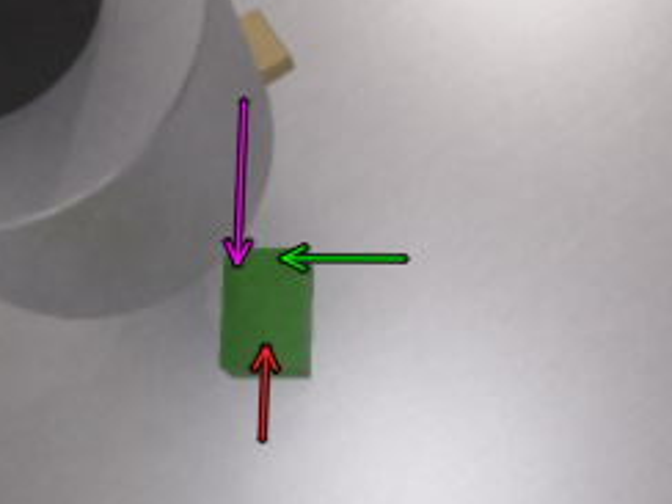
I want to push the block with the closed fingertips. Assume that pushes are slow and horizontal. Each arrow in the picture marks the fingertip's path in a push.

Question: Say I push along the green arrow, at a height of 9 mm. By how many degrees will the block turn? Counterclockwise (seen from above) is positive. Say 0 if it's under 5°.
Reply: 38
